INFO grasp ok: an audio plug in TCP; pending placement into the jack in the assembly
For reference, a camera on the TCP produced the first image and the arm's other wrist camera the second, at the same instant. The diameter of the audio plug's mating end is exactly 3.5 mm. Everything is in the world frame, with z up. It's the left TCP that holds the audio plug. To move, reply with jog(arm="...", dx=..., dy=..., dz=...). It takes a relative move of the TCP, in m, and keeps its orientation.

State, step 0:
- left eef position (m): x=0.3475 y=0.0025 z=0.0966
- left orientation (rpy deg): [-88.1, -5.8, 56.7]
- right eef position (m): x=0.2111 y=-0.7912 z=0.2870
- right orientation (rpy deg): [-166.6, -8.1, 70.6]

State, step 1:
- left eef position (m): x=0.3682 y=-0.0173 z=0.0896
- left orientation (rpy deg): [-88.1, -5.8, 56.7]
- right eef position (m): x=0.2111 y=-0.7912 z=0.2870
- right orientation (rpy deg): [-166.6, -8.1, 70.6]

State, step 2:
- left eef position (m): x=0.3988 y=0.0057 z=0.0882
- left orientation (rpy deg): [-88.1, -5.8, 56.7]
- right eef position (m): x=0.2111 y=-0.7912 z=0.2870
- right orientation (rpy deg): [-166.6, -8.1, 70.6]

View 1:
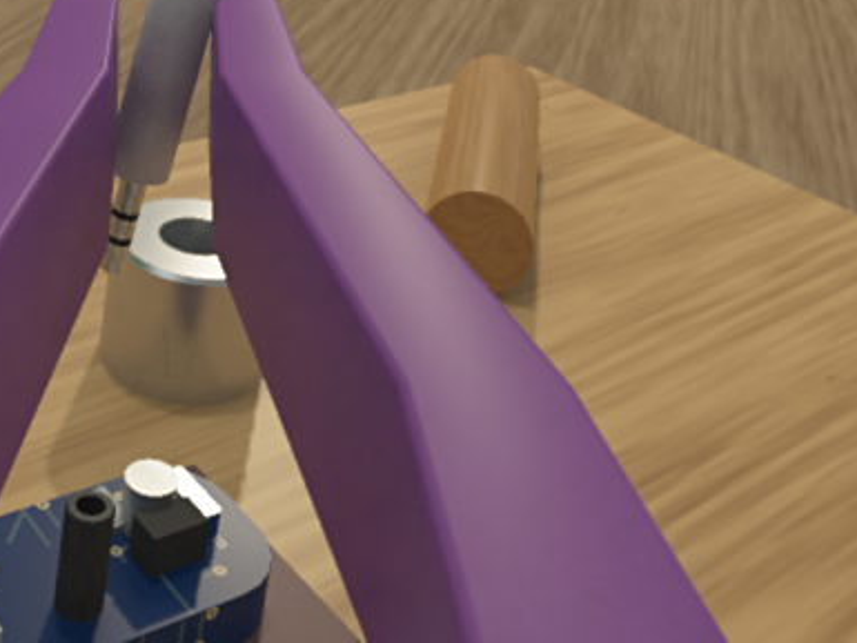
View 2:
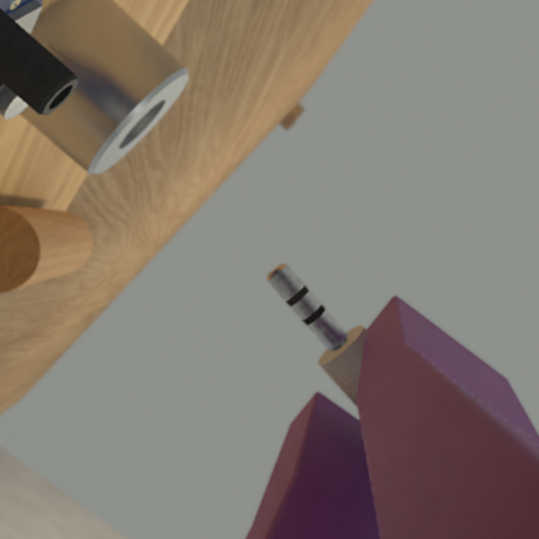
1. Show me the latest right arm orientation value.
[-166.6, -8.1, 70.6]
